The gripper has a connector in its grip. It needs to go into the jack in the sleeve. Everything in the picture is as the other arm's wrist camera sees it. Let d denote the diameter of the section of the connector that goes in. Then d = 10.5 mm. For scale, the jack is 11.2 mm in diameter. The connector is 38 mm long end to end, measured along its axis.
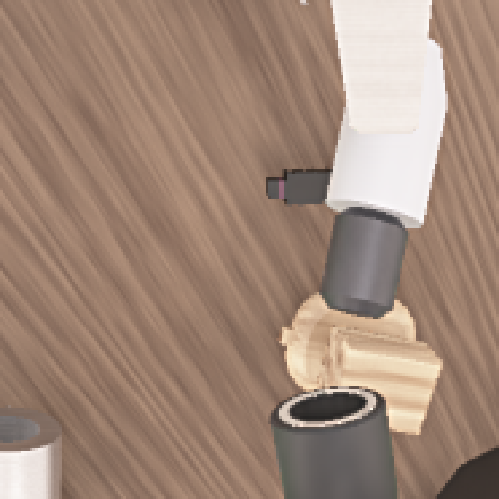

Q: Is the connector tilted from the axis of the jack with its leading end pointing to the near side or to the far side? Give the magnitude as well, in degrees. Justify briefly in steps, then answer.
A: If it were straight, the connector would be seen about 74° from end-on
It's seen about 95° from end-on
Its rear end leans 95 - 74 = 21° to the far side, so its leading end points to the near side
=> Near side, 21°

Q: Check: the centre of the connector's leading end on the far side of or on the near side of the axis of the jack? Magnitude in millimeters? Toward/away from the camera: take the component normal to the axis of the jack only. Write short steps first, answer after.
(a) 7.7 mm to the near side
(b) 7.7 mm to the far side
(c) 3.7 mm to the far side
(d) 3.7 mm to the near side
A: Leading end at [353, 312], jack at [327, 406]
Gap along the axis ≈ 11.9 mm
Pushed straight in, it lands at [365, 391]
Its miss has a component of 9.4 px to the far side
Scale that way ≈ 2.52 px/mm
Offset = 9.4 / 2.52 = 3.7 mm
=> c

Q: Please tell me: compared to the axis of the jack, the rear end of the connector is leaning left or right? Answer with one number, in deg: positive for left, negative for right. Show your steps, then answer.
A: Leading end at [353, 312]
20 mm back along its center line: [383, 171]
If it were straight, that would be at [332, 166]
The difference has a component of 51.2 px right
At about 7.41 px/mm, that's 51.2 / 7.41 = 6.9 mm
Its rear end leans asin(6.9 / 20) = 20° that way, so its leading end points left
=> -20

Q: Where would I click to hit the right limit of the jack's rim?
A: [367, 401]

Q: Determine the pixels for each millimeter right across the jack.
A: 7.2

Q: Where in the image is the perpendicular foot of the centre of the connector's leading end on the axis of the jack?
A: [314, 326]

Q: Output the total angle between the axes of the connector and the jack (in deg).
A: 29°
